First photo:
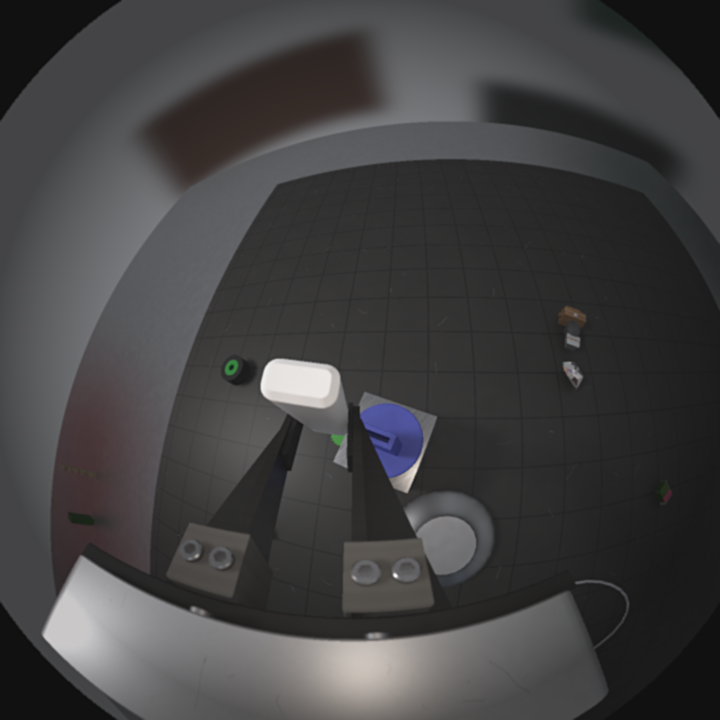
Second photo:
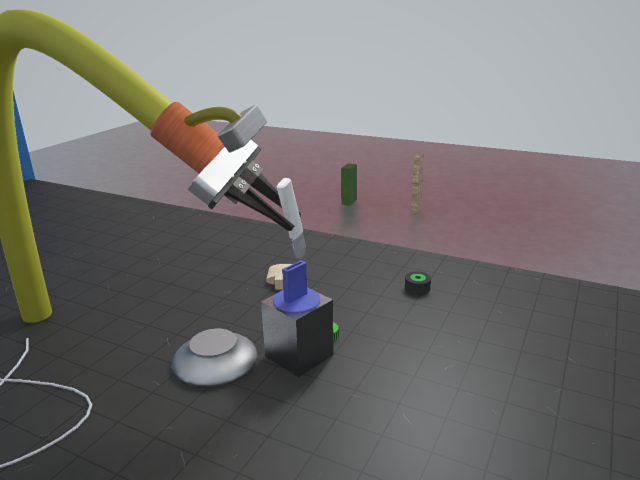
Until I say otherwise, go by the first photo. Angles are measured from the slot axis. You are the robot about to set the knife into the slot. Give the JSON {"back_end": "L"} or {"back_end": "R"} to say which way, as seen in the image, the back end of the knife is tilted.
{"back_end": "R"}
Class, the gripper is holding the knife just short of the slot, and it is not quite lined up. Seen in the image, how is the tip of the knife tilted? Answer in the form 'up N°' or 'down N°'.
up 5°
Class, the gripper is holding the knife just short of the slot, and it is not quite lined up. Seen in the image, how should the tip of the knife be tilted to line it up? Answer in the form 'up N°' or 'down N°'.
down 5°
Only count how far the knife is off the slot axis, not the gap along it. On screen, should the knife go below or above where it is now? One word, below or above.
below
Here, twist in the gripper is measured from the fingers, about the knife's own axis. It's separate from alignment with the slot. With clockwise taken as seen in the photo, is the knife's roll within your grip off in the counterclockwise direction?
No
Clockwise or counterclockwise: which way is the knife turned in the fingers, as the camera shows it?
clockwise
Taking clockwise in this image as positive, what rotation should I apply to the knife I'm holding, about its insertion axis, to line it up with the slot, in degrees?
+16°
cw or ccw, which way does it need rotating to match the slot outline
cw
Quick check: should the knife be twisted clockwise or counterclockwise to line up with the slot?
clockwise
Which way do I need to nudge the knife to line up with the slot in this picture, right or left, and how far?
Right, 21.2 mm
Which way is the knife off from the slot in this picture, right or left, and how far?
Left, 21.2 mm
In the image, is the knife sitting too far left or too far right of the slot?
Left
